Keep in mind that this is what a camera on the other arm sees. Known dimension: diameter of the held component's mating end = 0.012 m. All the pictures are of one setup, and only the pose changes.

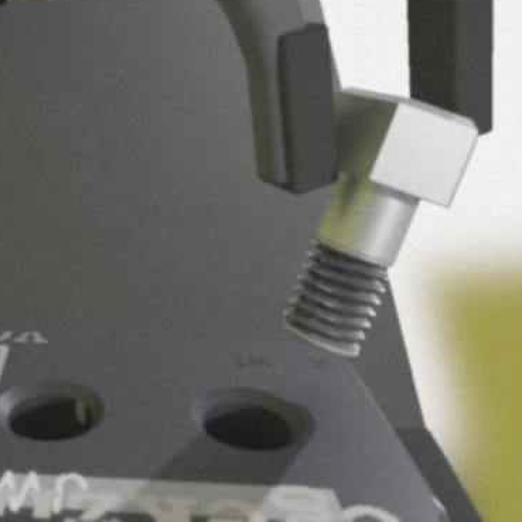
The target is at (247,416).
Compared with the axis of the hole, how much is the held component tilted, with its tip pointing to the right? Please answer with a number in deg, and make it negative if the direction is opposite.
-15
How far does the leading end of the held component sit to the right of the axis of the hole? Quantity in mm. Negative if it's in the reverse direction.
8.7
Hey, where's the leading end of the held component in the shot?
(317,338)
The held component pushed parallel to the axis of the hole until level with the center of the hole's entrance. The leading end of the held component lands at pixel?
(312,385)

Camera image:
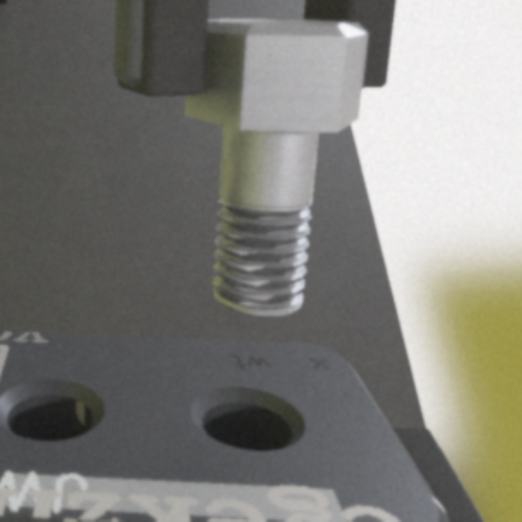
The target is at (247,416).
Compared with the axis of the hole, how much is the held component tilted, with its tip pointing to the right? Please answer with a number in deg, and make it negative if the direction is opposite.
0
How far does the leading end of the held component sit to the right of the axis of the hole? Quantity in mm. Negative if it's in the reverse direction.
0.0
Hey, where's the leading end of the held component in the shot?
(256,299)
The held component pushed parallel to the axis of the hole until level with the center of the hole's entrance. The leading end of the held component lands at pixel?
(247,416)

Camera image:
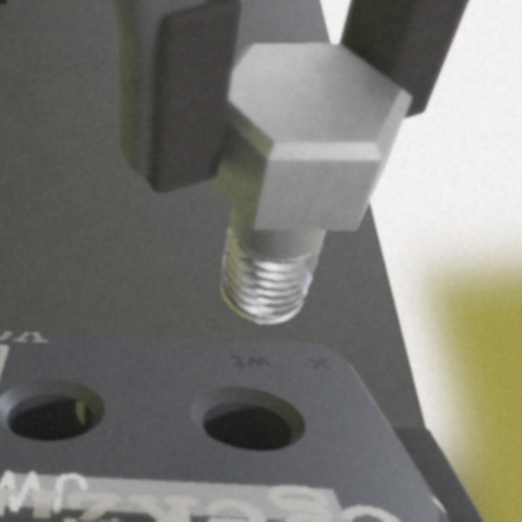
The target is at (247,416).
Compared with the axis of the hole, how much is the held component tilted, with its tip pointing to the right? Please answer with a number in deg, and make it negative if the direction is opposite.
-5
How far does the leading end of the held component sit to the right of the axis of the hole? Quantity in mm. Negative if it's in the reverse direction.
0.5
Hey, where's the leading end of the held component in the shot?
(261,290)
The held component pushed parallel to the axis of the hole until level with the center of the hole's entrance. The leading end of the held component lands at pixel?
(252,396)

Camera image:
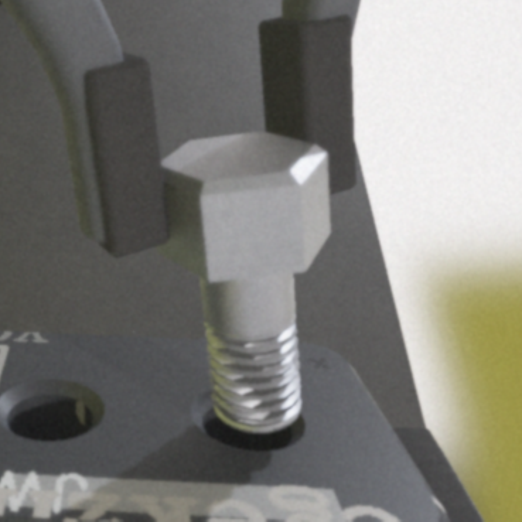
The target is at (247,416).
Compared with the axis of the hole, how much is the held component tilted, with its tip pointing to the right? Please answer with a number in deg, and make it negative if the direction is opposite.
8
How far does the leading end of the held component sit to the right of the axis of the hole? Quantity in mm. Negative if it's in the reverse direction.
1.1
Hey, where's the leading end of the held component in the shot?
(256,406)
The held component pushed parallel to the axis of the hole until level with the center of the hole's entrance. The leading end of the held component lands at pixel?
(255,423)

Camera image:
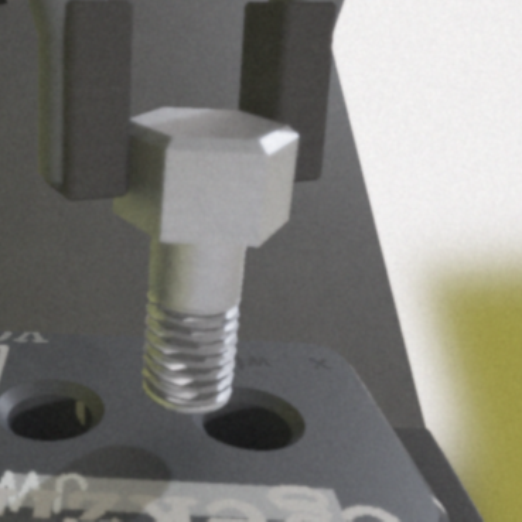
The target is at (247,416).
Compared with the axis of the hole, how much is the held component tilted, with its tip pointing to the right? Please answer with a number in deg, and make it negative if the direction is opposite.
-1
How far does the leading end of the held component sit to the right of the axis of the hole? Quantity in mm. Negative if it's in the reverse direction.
-8.5
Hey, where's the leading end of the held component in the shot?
(185,389)
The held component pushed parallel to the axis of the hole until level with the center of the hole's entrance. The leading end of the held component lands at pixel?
(183,429)
